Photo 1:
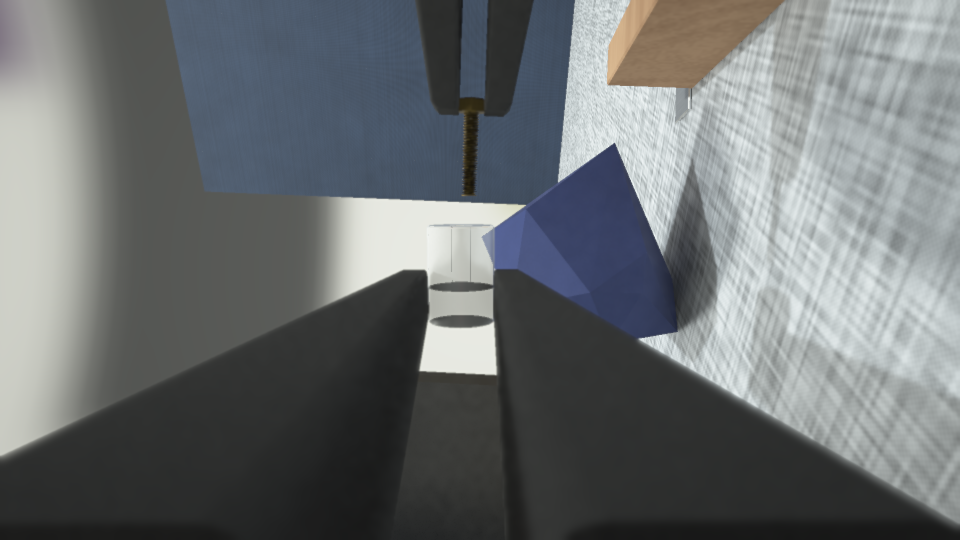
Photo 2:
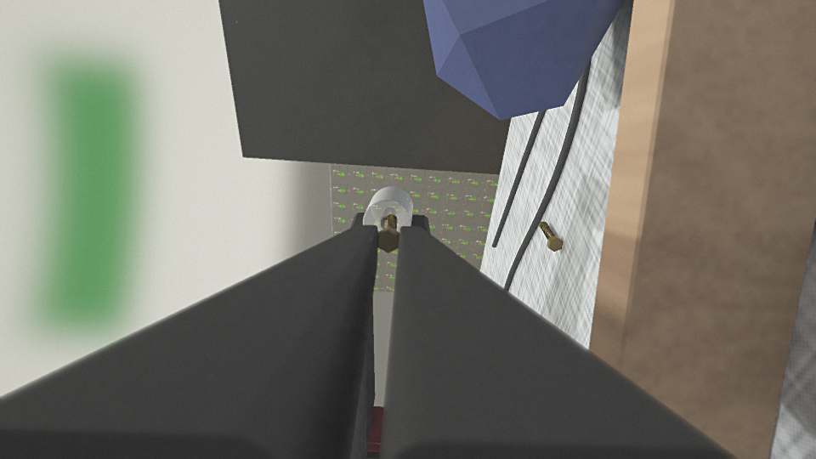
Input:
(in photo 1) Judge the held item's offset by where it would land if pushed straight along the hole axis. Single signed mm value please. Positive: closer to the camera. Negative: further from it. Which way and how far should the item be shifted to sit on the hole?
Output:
3.4
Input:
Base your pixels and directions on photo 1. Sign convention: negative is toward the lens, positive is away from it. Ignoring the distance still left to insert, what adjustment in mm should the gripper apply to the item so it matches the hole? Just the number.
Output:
-3.4
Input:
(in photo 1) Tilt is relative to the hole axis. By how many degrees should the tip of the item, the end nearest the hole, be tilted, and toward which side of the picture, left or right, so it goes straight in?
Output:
2° to the right
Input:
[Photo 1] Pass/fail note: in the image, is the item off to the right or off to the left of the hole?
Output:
Off to the right
